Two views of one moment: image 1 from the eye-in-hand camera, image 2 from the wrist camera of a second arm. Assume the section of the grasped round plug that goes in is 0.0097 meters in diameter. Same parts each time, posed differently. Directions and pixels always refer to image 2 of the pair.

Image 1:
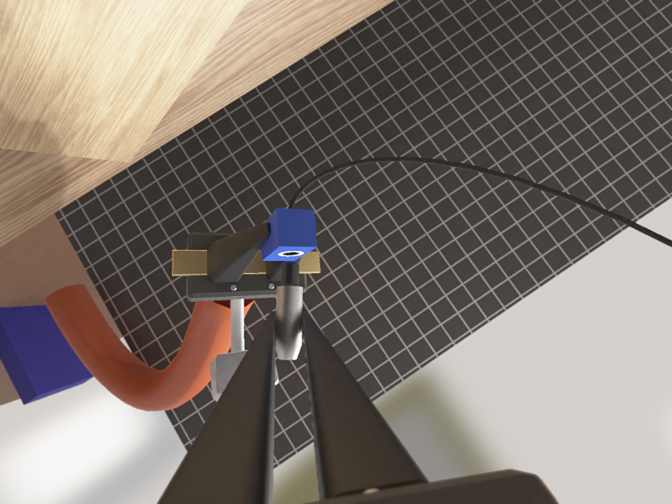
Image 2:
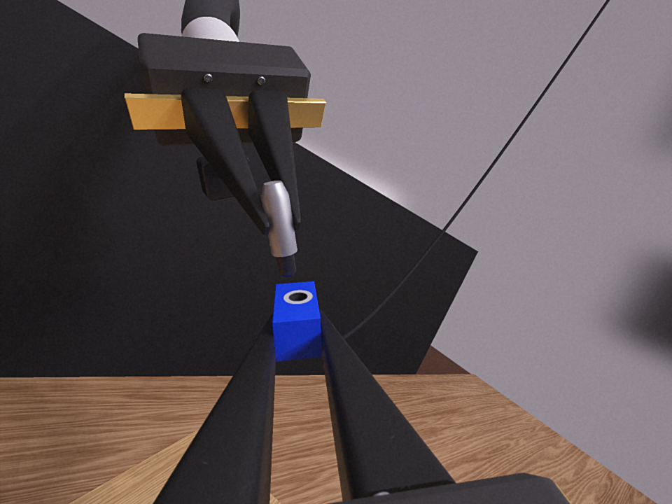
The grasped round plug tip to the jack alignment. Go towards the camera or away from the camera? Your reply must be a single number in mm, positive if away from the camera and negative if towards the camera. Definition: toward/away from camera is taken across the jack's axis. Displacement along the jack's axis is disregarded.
-13

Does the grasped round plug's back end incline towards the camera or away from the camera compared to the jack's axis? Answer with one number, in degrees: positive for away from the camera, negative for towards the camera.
-1.8

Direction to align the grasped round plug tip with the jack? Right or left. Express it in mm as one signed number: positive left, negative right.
-5

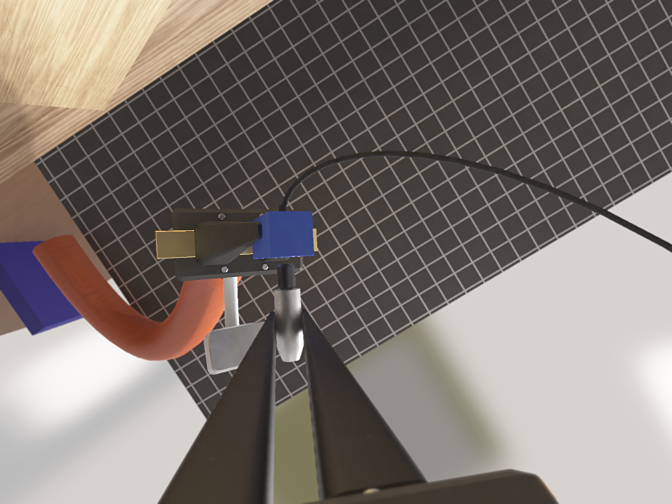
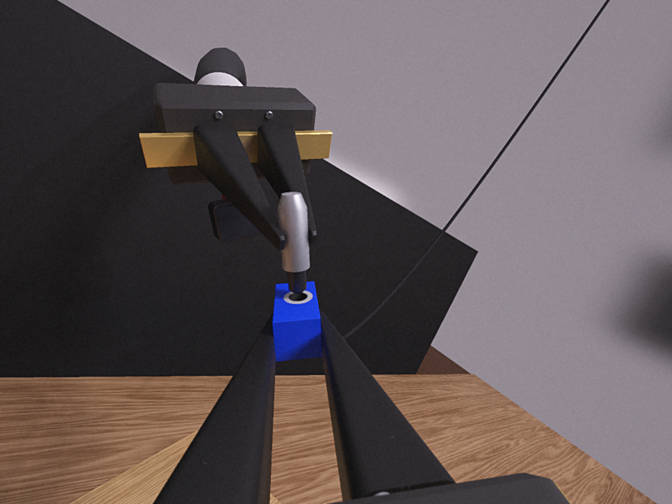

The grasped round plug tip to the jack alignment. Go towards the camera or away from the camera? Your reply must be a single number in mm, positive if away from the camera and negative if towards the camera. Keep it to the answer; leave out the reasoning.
0

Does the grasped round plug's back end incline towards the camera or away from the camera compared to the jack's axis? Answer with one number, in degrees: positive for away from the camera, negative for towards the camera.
0.0

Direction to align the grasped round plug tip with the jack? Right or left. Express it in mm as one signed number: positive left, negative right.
0

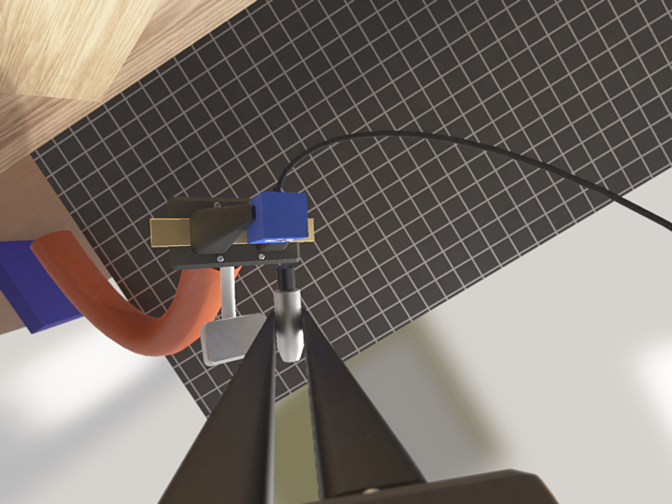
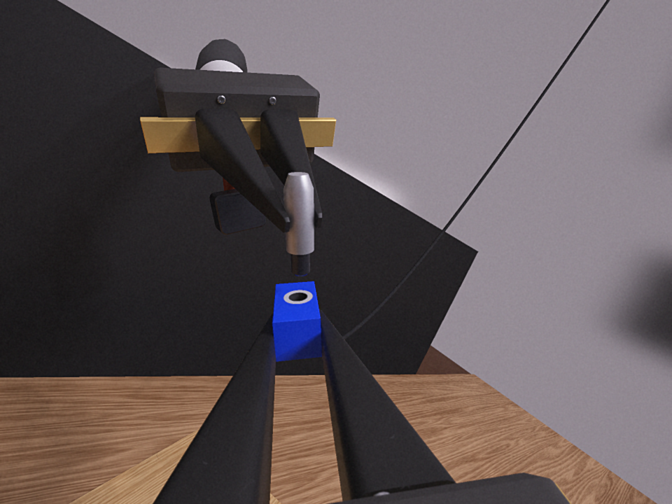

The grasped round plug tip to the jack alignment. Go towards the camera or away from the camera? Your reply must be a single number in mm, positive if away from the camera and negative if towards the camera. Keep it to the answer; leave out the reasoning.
-1

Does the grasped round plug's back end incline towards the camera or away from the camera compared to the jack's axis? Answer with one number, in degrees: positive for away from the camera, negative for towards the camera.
-3.9

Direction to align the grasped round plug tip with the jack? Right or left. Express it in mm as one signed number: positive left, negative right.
2
